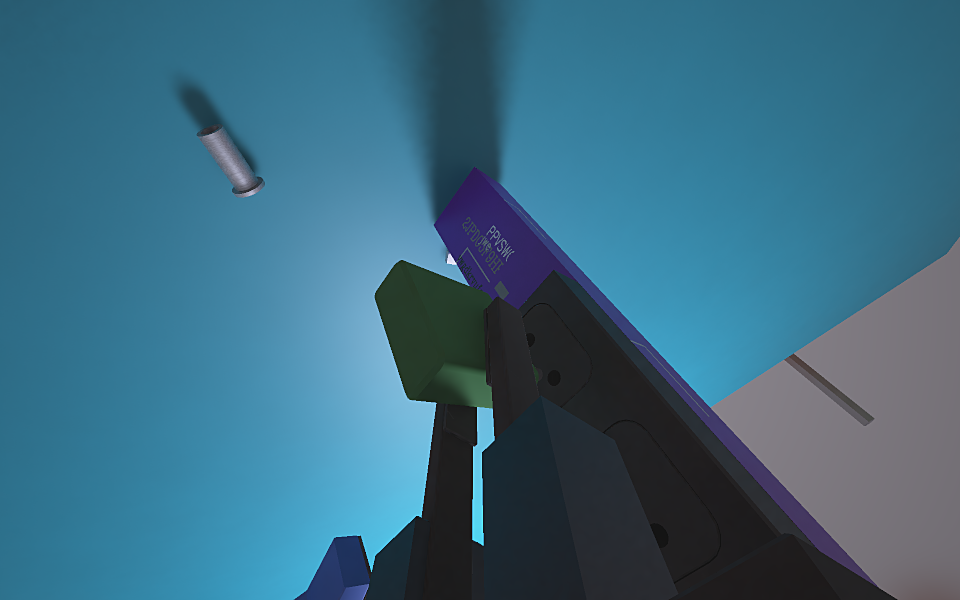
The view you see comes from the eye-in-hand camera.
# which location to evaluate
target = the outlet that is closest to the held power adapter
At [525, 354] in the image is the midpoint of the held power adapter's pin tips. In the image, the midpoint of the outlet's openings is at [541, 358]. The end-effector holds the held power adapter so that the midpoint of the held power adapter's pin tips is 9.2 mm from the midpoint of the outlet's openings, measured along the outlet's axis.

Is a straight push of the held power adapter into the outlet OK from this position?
Yes. It's lined up and straight, so slide it straight in.
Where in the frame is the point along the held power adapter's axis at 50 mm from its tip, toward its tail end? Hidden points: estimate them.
[411, 324]
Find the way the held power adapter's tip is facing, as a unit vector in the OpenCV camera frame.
[0.70, 0.26, 0.66]
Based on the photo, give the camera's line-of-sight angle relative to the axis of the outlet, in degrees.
37.5 degrees
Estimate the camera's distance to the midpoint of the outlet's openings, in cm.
14.8 cm
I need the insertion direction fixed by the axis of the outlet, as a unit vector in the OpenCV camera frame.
[0.70, 0.25, 0.66]
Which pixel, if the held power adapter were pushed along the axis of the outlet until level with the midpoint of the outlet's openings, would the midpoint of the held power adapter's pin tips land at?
[540, 358]
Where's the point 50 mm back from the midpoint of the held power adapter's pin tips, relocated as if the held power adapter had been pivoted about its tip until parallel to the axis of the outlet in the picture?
[411, 325]
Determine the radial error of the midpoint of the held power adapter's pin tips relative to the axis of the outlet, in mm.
0.1 mm
